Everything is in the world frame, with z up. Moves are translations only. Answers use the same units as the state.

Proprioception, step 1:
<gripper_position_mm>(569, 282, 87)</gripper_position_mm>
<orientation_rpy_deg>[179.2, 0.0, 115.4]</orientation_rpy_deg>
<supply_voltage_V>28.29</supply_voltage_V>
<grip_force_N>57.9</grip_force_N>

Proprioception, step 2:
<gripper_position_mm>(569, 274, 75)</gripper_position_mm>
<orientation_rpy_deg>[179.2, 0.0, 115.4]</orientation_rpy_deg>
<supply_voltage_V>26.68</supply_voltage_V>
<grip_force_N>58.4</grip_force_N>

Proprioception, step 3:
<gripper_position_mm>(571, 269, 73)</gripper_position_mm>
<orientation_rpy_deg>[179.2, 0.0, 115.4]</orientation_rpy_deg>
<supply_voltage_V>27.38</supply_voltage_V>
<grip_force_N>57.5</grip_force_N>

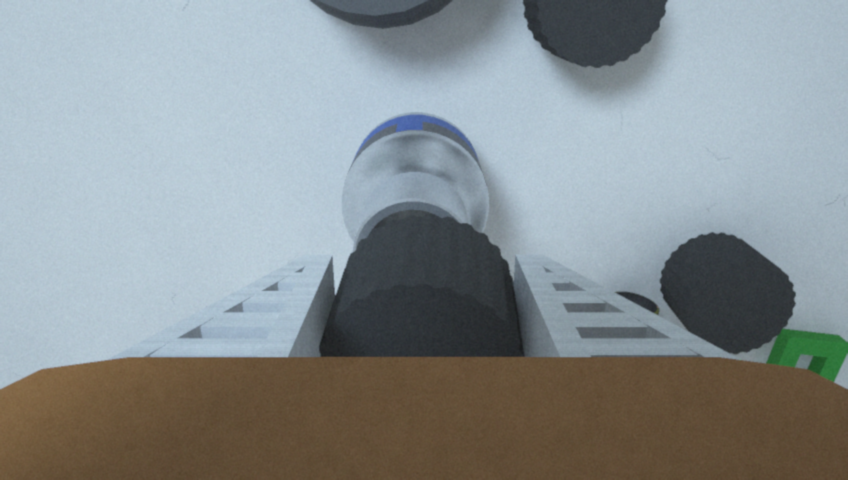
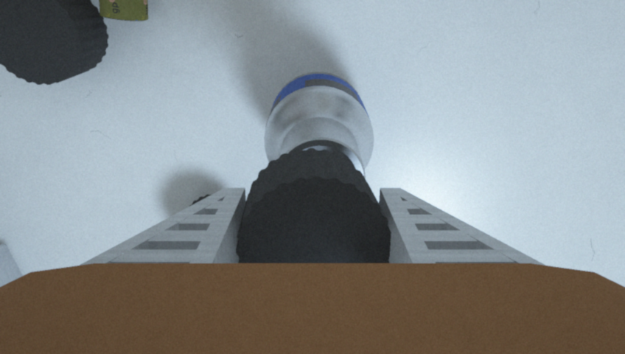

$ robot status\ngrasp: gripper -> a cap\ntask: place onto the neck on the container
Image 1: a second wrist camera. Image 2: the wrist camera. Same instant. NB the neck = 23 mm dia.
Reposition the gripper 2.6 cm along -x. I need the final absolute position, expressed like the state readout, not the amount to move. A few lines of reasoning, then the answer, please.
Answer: Now at (571, 269, 73)
Move by (-26, 0, 0)
x: 571 - 26 = 545
y: 269 + 0 = 269
z: 73 + 0 = 73
=> (545, 269, 73)
